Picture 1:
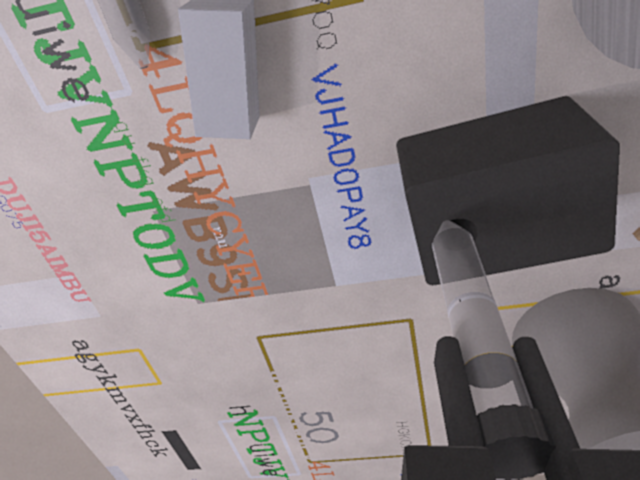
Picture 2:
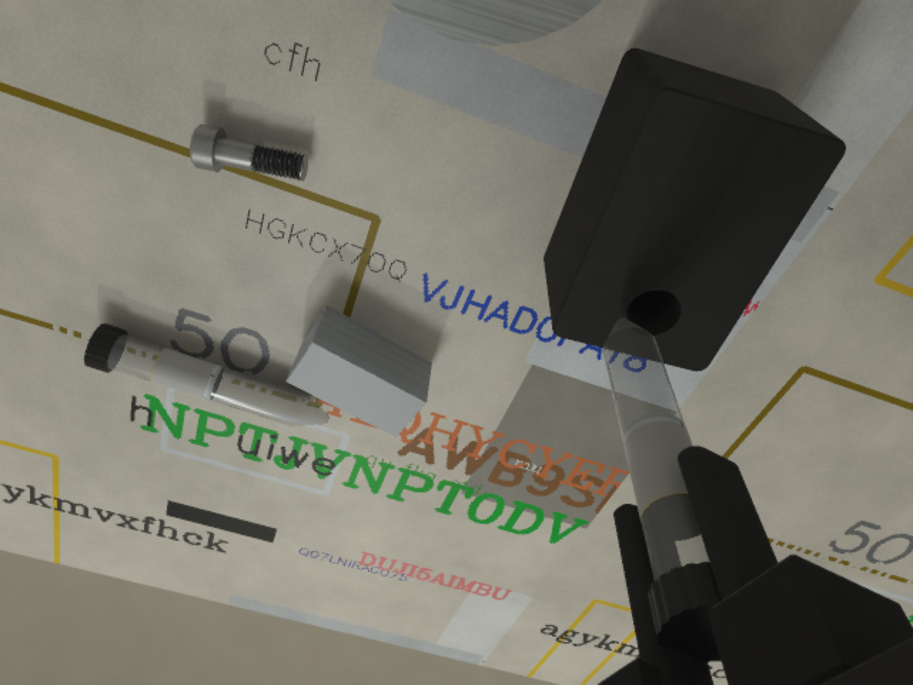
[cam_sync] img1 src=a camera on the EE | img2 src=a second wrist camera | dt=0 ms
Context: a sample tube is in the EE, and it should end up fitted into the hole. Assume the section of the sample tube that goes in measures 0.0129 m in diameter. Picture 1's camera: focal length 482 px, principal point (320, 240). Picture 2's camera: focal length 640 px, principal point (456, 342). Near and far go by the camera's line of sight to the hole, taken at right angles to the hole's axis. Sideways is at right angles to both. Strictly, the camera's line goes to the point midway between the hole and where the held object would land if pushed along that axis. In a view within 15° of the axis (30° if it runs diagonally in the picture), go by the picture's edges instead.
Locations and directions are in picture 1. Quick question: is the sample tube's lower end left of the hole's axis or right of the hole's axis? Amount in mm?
2.4 mm left
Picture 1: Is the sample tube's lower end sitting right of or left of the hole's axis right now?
left
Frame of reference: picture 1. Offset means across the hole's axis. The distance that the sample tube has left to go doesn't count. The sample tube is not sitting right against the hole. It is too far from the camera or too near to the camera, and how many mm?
Too near to the camera, by 8.3 mm.
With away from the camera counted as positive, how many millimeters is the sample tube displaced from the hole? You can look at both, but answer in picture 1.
-8.3 mm
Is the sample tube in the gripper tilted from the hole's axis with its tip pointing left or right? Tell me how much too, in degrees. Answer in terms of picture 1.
0 degrees
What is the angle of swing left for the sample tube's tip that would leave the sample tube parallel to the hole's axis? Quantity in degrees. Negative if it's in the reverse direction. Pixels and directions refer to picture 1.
0
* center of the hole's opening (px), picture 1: (457, 234)
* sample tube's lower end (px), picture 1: (446, 224)
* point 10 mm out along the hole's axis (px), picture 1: (462, 251)
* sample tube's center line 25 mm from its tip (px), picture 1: (460, 270)
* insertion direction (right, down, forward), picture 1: [0.05, -0.58, 0.81]
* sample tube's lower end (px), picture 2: (622, 322)
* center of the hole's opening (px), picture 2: (653, 313)
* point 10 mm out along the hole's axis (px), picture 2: (661, 335)
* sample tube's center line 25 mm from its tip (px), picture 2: (639, 384)
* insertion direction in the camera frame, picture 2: [0.05, -0.58, 0.81]
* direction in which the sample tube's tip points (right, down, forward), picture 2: [0.05, -0.58, 0.81]
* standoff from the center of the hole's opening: 3.6 mm
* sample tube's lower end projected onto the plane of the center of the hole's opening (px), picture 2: (620, 315)
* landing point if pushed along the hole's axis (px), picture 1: (445, 218)
